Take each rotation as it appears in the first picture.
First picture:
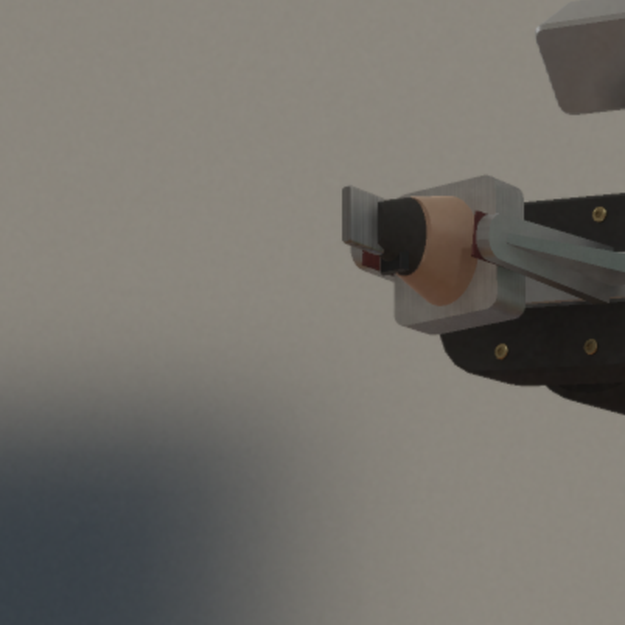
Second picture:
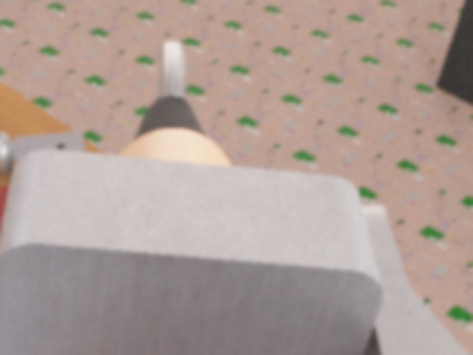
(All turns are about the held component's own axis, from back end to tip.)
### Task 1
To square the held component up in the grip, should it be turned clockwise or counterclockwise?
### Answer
Clockwise
